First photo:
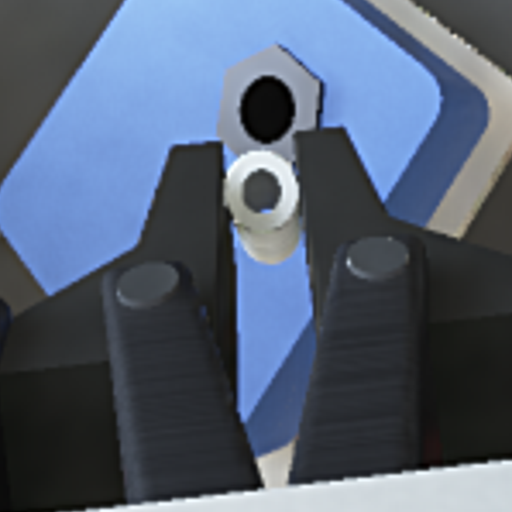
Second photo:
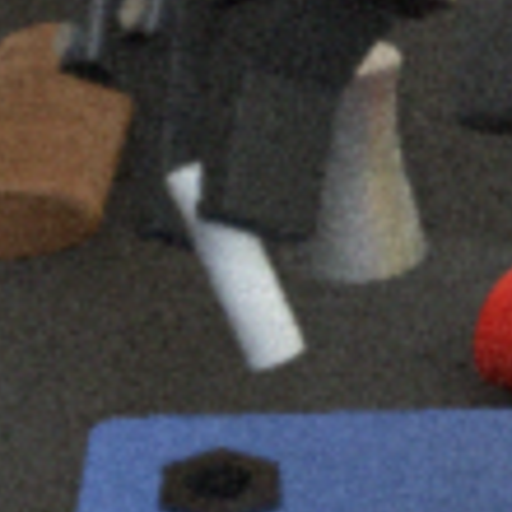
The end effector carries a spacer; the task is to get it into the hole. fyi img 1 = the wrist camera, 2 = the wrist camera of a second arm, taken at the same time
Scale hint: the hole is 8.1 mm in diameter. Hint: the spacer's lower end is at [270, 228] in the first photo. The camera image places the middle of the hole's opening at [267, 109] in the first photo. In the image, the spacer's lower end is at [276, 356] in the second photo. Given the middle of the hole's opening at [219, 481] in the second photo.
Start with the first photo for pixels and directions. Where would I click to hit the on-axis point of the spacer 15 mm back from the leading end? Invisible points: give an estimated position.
[265, 207]
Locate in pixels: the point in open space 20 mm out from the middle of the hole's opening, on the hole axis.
[186, 94]
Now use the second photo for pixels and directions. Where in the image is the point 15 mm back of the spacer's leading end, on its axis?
[226, 242]
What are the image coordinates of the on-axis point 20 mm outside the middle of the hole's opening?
[211, 328]
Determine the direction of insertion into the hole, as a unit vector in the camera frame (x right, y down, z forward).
[0.06, 0.88, 0.47]
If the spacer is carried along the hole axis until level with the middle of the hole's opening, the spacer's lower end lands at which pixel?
[279, 426]
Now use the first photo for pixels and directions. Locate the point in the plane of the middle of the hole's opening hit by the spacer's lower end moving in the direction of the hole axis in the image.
[306, 227]
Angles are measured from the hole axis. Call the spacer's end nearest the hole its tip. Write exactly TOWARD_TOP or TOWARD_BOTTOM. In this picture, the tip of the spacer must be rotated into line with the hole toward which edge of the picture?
TOWARD_TOP
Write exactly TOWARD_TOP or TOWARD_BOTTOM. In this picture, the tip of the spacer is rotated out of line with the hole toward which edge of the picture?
TOWARD_BOTTOM
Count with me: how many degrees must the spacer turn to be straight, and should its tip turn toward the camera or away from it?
24 degrees, toward the camera.
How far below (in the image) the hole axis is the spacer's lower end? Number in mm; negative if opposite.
12.8
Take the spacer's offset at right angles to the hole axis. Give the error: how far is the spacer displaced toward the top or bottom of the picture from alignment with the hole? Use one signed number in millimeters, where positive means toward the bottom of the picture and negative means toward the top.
+12.8 mm
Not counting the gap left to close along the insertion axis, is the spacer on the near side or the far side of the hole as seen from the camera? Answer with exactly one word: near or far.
near
